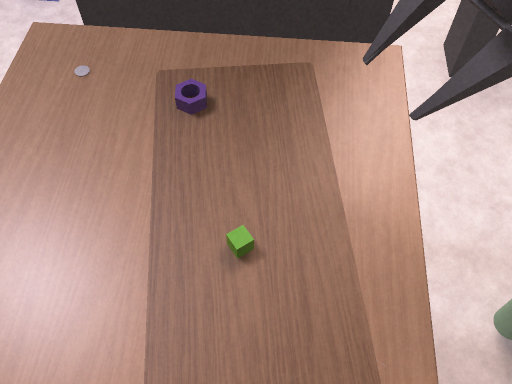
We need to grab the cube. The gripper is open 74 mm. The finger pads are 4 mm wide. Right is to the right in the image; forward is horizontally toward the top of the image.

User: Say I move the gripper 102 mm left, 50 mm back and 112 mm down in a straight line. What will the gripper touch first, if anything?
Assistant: Nothing
